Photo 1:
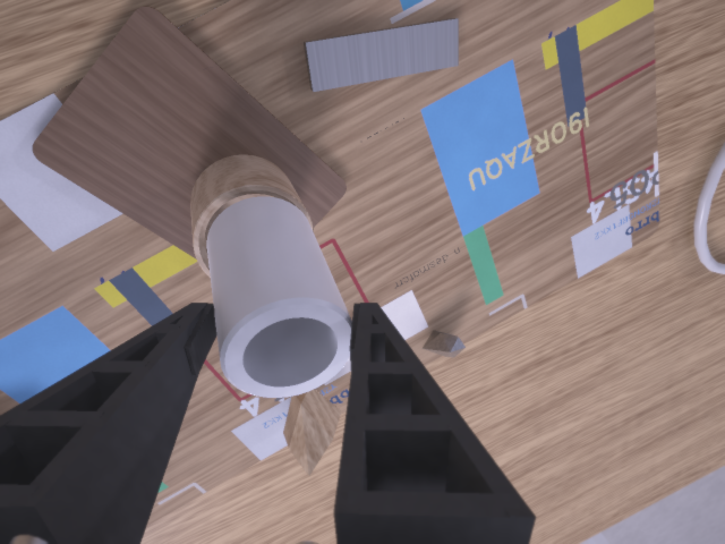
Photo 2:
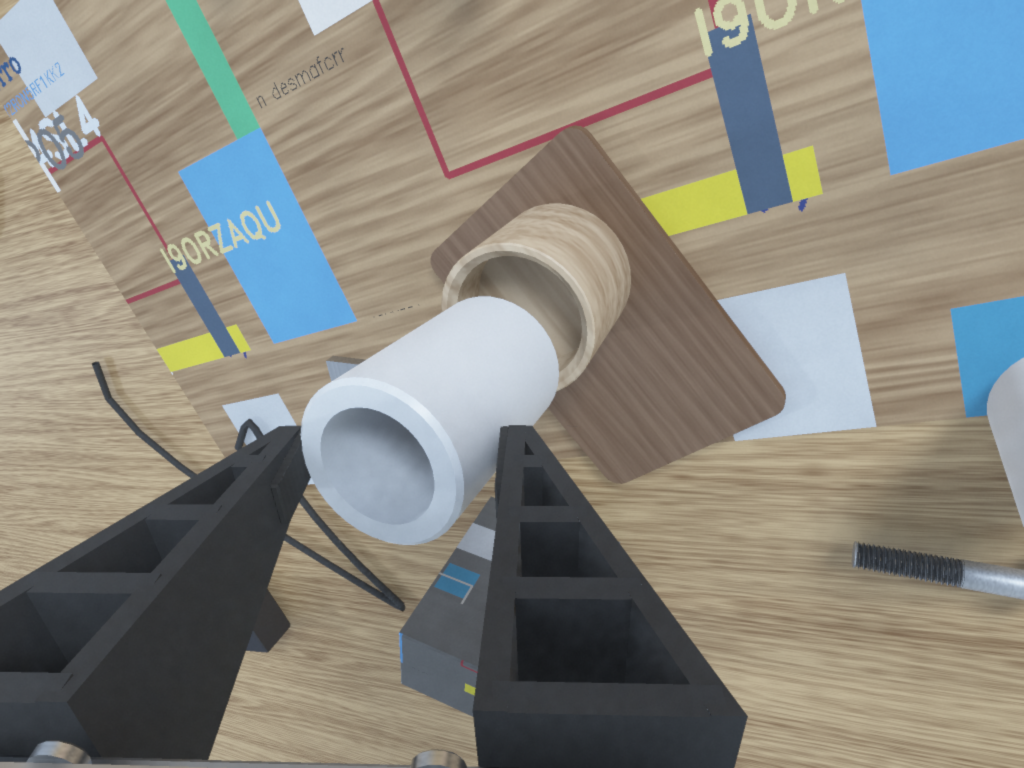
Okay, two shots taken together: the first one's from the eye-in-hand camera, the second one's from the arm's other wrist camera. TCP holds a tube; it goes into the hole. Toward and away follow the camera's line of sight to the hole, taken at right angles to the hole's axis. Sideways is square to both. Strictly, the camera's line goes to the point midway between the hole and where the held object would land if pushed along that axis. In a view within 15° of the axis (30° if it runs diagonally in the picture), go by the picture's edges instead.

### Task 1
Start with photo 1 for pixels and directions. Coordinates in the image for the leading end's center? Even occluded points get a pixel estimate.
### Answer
(261, 243)
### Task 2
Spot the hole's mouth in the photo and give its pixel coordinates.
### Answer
(256, 242)
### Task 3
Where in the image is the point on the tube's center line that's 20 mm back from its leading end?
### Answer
(271, 280)
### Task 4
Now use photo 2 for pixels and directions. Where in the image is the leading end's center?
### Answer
(492, 364)
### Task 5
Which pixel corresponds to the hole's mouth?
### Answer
(514, 324)
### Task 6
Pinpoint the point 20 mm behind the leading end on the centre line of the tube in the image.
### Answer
(454, 398)
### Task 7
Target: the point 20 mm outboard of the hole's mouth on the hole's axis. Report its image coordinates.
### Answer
(479, 361)
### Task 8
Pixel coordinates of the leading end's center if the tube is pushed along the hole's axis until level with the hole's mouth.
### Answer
(512, 342)
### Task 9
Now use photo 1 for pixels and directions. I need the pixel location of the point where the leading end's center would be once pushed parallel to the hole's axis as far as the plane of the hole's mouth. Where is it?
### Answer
(256, 227)
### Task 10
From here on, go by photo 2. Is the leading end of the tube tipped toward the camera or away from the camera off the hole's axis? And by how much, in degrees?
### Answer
6° away
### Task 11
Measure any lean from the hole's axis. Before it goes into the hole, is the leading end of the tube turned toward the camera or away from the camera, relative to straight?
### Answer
away
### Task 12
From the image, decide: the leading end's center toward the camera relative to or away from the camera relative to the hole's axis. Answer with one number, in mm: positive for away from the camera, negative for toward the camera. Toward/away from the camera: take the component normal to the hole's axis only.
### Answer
5
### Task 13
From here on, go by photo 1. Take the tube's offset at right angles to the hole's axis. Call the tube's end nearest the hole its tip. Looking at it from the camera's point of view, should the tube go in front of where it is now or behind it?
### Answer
behind
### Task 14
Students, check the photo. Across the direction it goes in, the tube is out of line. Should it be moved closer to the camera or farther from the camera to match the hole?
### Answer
Farther
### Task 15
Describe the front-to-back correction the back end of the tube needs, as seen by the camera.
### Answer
Leaning toward the camera
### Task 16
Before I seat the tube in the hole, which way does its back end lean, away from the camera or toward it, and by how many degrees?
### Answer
Away from the camera, by 6 degrees.
